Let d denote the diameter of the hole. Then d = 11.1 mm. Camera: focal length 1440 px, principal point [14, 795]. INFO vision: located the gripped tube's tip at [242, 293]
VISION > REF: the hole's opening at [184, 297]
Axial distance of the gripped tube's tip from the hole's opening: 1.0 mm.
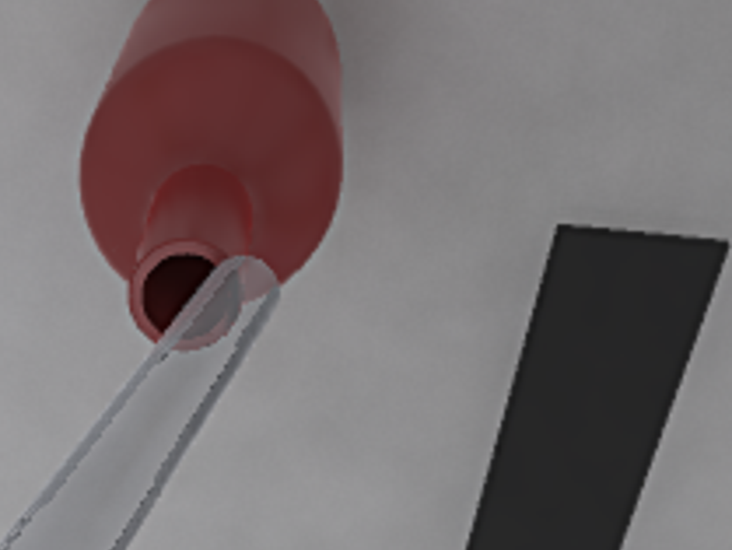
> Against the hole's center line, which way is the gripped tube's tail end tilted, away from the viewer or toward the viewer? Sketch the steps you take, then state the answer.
Tip at [242, 293]
50 mm back along its center line: [140, 438]
If it were straight, that would be at [220, 478]
The difference has a component of 24.3 px toward the viewer
At about 9.25 px/mm, that's 24.3 / 9.25 = 2.6 mm
Its tail end leans asin(2.6 / 50) = 3° that way, so its tip points away from the viewer
Answer: toward
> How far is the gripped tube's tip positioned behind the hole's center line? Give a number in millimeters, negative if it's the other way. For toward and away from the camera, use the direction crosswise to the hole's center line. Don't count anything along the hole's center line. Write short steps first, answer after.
Tip at [242, 293], hole at [184, 297]
Gap along the axis ≈ 1.0 mm
Pushed straight in, it lands at [243, 290]
Its miss has a component of 13.9 px toward the viewer
Scale that way ≈ 7.84 px/mm
Offset = 13.9 / 7.84 = 1.8 mm
Answer: -1.8
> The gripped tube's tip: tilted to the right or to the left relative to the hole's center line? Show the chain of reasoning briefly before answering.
Tip at [242, 293]
50 mm back along its center line: [140, 438]
If it were straight, that would be at [220, 478]
The difference has a component of 85.2 px to the left
At about 10.08 px/mm, that's 85.2 / 10.08 = 8.5 mm
Its tail end leans asin(8.5 / 50) = 10° that way, so its tip points to the right
Answer: right
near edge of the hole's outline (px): [191, 253]
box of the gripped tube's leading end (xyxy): [206, 255, 279, 330]
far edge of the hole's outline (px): [178, 339]
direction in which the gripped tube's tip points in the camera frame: [0.32, -0.56, 0.77]
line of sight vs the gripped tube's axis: 19 degrees
